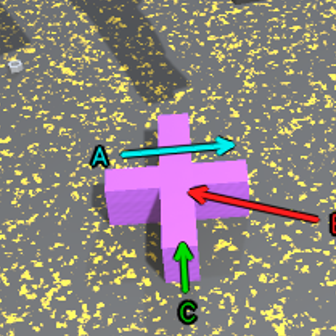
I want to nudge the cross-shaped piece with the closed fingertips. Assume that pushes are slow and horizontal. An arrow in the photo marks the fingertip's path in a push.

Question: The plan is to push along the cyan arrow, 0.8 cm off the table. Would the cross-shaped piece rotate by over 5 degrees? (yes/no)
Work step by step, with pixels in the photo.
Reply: The push goes from [123, 154] to [231, 144].
In the photo, it goes mostly right.
The center of mass is at [177, 192]. Projected to the push's height, it's at [178, 200].
The push's line passes above the center of mass.
Pushing right, above the center of mass, turns it clockwise.
Answer: yes
